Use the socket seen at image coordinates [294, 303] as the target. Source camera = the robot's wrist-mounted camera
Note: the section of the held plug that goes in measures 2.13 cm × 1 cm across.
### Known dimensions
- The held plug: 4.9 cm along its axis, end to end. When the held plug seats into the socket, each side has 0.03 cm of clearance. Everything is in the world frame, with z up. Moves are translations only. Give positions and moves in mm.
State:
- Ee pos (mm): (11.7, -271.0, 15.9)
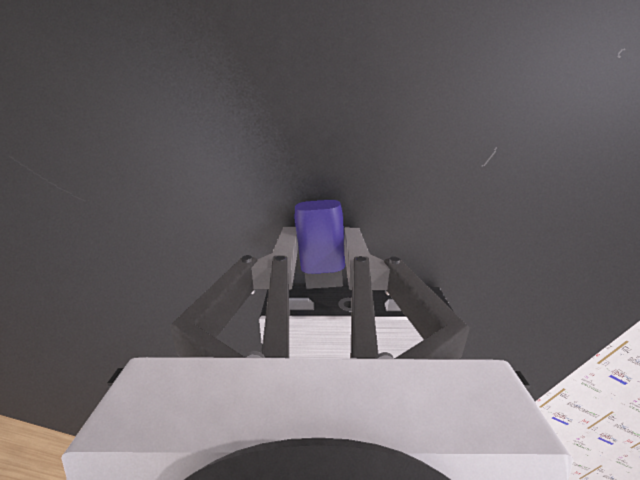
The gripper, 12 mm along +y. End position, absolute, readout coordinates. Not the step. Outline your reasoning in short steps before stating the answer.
Now at (11.7, -271.0, 15.9)
Move by (0.0, 12.0, 0.0)
x: 11.7 + 0.0 = 11.7
y: -271.0 + 12.0 = -259.0
z: 15.9 + 0.0 = 15.9
Answer: (11.7, -259.0, 15.9)
